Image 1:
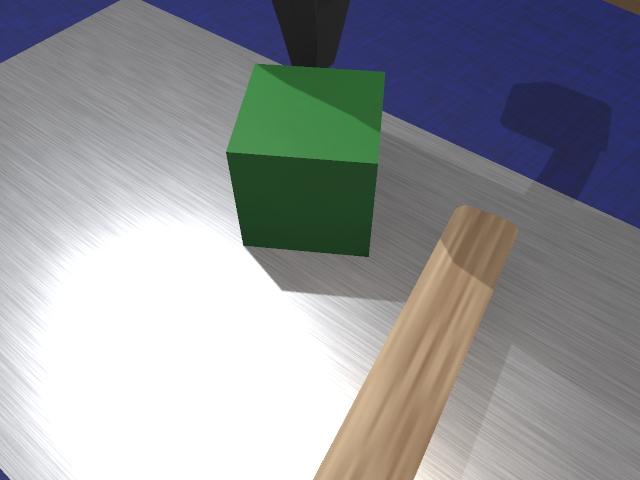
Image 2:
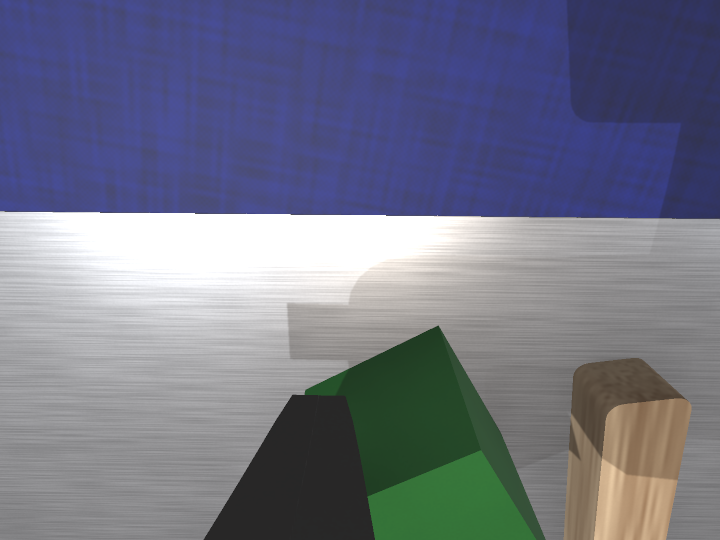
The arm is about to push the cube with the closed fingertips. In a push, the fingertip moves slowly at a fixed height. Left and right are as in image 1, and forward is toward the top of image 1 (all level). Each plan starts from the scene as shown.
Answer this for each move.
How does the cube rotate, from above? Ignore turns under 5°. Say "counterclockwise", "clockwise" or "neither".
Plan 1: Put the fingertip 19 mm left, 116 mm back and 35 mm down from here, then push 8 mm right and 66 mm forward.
clockwise
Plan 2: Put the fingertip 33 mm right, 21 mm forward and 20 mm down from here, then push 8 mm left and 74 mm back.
clockwise
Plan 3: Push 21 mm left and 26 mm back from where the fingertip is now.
counterclockwise
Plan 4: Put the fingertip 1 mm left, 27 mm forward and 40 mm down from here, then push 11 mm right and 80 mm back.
clockwise
